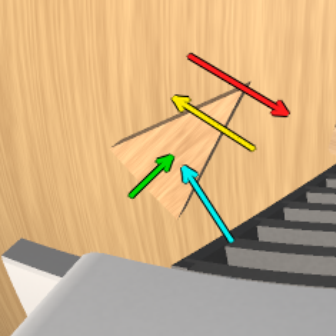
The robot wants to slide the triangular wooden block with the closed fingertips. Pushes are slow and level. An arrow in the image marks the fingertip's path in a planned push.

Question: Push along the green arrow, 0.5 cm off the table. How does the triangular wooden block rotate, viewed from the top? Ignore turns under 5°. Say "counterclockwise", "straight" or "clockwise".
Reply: straight
